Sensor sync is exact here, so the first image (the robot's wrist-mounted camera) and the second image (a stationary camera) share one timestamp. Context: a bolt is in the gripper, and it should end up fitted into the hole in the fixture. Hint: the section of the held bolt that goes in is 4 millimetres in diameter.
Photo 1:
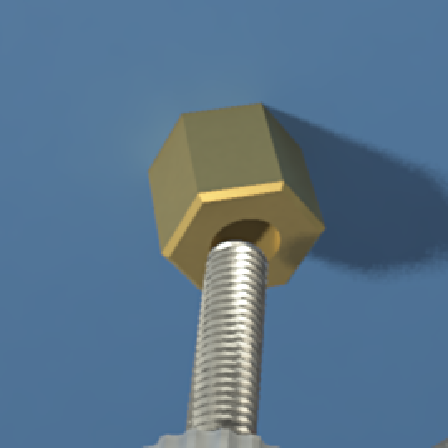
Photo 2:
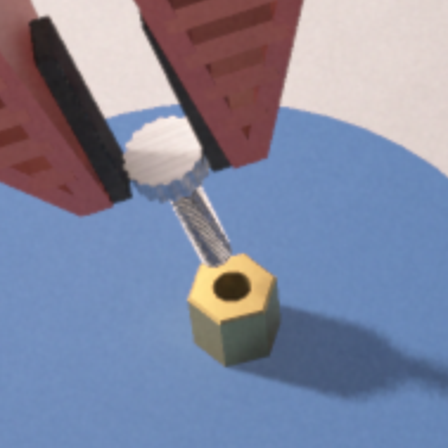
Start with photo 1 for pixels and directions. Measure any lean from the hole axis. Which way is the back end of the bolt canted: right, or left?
It's canted left.
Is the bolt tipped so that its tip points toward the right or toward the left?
Its tip points toward the right.
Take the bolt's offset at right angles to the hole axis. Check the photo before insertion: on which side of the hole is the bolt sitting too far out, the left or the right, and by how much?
The left, 0.7 mm
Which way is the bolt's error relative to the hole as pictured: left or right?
Left
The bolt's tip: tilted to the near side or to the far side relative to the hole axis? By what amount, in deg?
Far side, 3°
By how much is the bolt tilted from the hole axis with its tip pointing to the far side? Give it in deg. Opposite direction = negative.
3
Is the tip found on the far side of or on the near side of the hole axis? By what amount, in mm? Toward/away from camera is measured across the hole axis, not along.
Near side, 2.4 mm
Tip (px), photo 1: (237, 262)
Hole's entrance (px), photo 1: (245, 245)
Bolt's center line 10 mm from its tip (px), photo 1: (225, 387)
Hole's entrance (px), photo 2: (232, 286)
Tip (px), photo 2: (216, 254)
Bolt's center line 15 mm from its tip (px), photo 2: (176, 177)
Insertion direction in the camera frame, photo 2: [0.05, 0.46, 0.89]
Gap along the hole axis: 3.6 mm
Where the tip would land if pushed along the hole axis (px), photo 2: (219, 274)
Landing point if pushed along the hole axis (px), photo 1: (228, 222)
